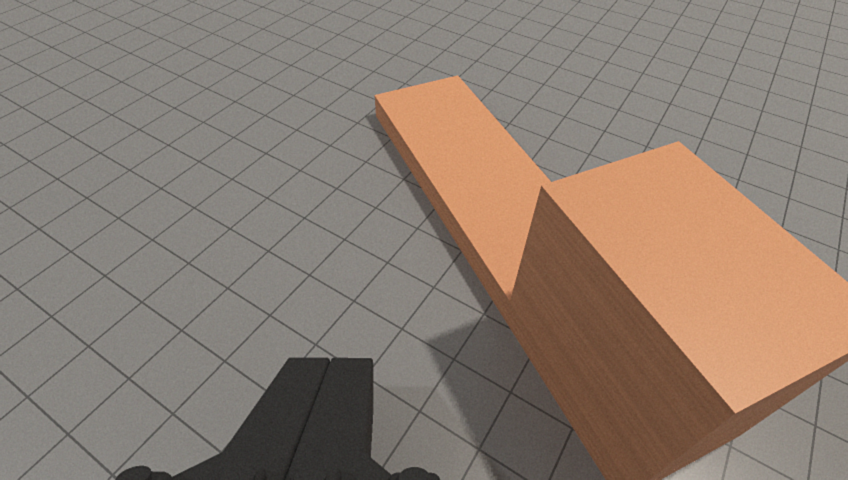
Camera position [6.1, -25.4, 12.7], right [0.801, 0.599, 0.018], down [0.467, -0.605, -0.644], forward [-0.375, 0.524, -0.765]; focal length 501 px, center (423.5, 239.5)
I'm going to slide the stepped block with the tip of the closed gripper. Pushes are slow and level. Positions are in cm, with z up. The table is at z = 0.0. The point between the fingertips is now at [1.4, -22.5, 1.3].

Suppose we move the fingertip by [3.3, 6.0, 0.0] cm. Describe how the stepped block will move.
It slides along with almost no turn.

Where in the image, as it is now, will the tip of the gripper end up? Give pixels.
[568, 289]

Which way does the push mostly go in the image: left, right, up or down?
right
